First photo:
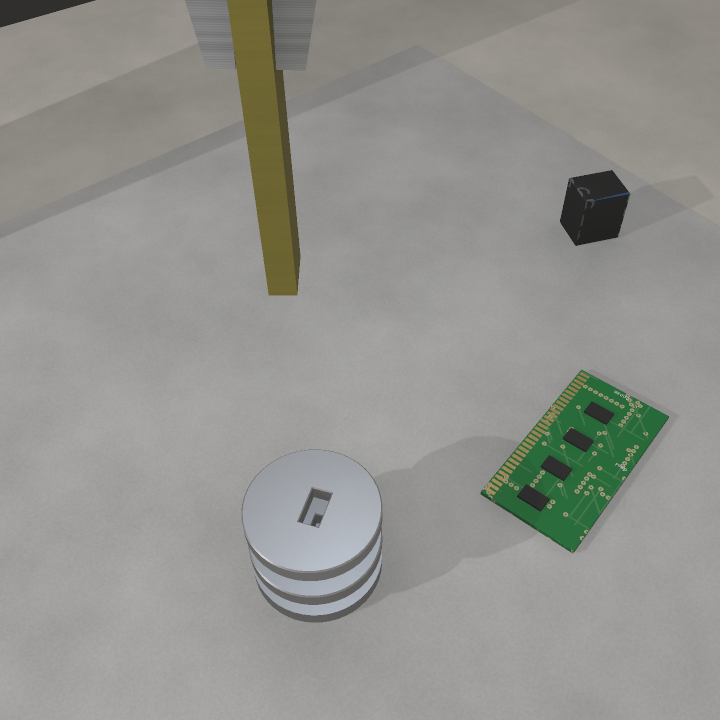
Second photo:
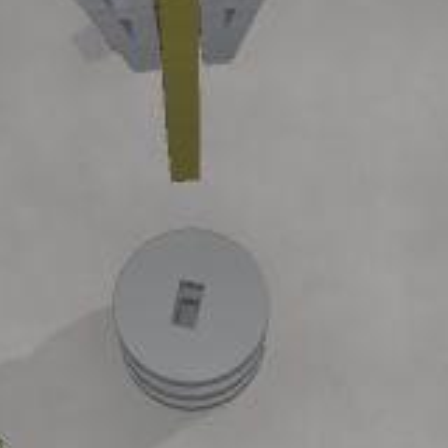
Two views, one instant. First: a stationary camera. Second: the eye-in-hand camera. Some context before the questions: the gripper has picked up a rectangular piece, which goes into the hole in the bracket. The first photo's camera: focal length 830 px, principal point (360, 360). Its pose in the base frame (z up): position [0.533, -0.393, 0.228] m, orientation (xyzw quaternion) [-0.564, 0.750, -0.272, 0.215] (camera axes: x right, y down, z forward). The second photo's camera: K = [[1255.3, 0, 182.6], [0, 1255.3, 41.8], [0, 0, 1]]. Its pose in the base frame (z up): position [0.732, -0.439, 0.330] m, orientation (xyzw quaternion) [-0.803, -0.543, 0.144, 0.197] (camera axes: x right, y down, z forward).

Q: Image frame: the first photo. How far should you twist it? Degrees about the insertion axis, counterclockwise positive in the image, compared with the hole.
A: -18
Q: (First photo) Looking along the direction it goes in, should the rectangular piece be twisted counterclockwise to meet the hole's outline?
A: No.
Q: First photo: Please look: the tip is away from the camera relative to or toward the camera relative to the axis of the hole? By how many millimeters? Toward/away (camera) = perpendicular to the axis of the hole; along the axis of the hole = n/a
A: Toward, 1.7 mm
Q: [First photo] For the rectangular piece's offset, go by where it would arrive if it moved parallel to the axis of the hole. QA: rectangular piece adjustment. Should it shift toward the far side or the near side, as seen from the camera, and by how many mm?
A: Far side, 1.7 mm
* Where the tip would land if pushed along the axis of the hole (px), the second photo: (189, 296)
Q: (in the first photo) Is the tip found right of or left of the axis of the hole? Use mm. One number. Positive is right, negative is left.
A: -0.9
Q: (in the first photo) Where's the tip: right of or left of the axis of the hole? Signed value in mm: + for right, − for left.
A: -0.9
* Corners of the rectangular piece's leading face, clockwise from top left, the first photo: (276, 261), (297, 261), (294, 295), (272, 295)
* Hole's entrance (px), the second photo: (187, 303)
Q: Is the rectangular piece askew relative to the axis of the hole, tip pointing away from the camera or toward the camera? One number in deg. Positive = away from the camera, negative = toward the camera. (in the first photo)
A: 0
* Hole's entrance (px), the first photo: (315, 506)
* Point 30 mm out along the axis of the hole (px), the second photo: (185, 264)
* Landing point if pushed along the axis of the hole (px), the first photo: (312, 512)
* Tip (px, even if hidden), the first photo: (285, 278)
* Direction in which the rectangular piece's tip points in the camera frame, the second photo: [0.02, 0.47, 0.88]
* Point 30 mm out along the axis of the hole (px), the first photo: (308, 443)
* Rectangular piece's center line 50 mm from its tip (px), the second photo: (177, 22)
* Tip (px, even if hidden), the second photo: (183, 155)
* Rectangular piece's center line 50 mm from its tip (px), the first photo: (255, 27)
